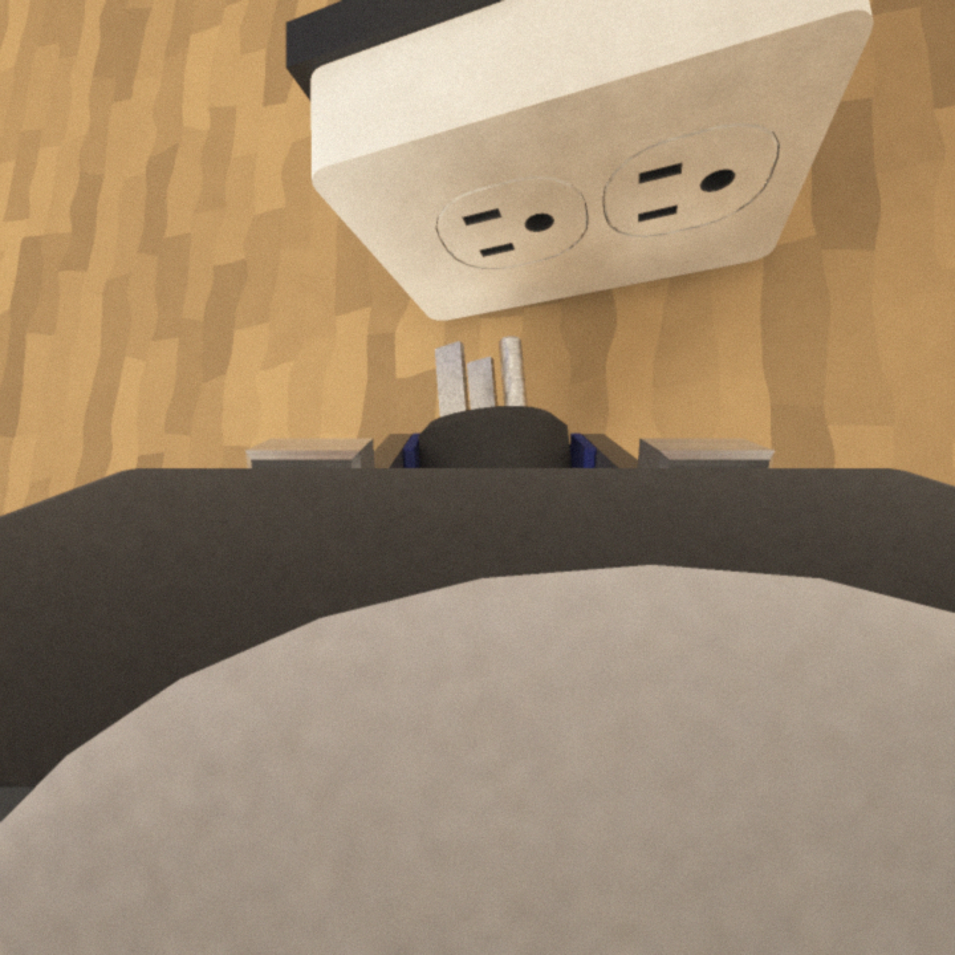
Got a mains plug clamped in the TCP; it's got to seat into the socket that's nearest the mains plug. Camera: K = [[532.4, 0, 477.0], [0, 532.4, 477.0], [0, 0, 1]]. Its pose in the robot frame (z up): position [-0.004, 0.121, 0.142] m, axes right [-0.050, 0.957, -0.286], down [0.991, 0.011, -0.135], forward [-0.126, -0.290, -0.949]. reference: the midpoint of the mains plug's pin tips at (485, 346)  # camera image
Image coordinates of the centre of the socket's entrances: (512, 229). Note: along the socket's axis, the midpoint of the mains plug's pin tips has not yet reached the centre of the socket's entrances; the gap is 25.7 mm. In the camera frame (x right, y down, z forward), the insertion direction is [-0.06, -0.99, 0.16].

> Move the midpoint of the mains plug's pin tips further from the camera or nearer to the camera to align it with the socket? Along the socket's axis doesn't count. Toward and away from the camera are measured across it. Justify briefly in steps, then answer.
Leading end at (485, 346), socket at (512, 229)
Gap along the axis ≈ 25.7 mm
Pushed straight in, it lands at (478, 237)
Its miss has a component of 4.4 px further from the camera
Scale that way ≈ 2.76 px/mm
Offset = 4.4 / 2.76 = 1.6 mm
Answer: nearer
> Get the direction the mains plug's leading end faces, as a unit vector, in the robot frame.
[-0.99, -0.13, 0.05]
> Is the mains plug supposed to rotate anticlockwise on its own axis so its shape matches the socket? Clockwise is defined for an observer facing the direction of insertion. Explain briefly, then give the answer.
Across its leading end, its midline runs from (453, 356) to (519, 336)
Matched to the socket, that would run from (449, 353) to (522, 339)
So it's rolled about 15° anticlockwise
Answer: no
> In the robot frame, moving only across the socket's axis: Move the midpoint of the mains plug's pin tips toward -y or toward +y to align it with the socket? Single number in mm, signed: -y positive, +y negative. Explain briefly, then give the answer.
Move to the right ≈ 7.7 mm, along [-0.11, 0.97, -0.21]
Move further from the camera ≈ -1.6 mm, along [0.02, -0.21, -0.98]
y: 7.7 × 0.97 + -1.6 × -0.21 = 7.8 mm
Answer: -7.8
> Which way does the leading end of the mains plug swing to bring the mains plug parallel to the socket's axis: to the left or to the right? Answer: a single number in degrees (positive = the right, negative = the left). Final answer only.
1
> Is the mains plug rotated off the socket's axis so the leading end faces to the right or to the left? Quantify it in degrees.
left, 1°
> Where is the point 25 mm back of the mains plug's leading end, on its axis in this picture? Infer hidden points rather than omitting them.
(495, 461)
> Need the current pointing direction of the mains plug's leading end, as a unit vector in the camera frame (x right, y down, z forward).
[-0.08, -0.99, 0.11]
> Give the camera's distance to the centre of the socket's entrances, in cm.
12.8 cm
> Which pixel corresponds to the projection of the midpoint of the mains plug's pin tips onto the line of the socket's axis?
(521, 340)
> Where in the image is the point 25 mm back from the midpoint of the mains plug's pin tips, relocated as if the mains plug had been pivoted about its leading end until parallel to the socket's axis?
(492, 461)
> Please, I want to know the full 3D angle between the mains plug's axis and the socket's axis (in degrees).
3°
